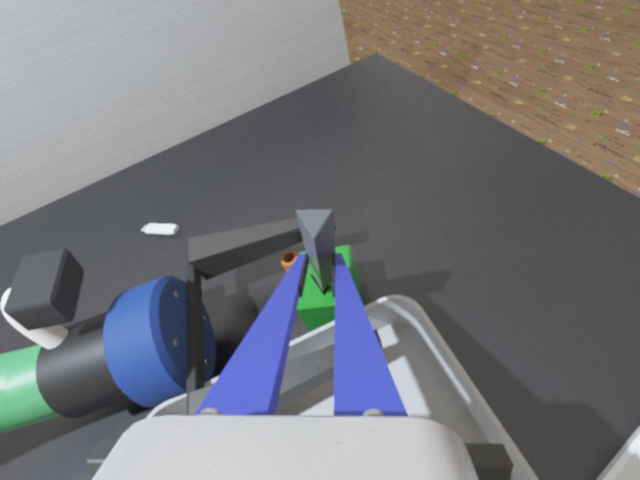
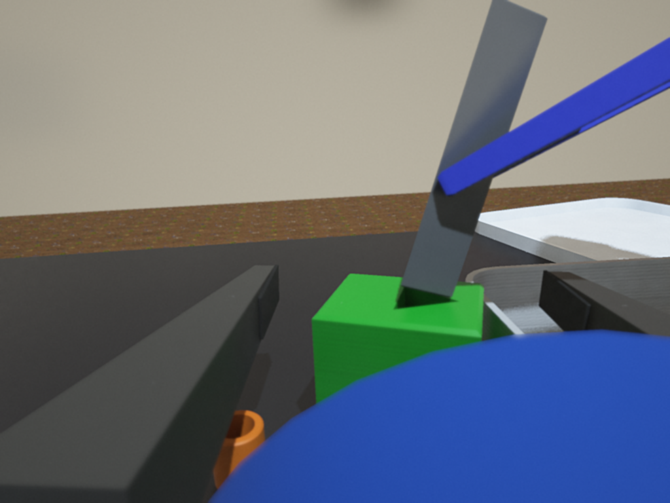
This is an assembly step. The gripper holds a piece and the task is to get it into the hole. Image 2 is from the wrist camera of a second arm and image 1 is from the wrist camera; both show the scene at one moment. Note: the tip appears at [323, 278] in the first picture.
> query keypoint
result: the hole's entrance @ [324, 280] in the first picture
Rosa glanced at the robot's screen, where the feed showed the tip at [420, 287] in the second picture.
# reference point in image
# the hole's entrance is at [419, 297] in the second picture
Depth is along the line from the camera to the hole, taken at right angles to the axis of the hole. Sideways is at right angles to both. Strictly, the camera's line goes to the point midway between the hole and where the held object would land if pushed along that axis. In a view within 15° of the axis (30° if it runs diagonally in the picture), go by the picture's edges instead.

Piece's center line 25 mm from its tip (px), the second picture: [446, 208]
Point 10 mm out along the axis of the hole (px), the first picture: [320, 271]
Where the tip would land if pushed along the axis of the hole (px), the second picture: [420, 298]
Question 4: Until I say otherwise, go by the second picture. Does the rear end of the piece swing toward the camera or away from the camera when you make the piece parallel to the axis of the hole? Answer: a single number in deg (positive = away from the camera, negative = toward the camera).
-10
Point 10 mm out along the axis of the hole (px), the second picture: [419, 267]
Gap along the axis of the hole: 0.34 cm
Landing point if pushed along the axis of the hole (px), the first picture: [324, 280]
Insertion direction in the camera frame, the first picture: [0.24, 0.62, 0.75]
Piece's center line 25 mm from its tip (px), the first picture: [321, 264]
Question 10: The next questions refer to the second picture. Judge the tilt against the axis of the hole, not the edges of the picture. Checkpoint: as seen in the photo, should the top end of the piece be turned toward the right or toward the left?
left
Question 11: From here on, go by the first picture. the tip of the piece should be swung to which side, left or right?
right
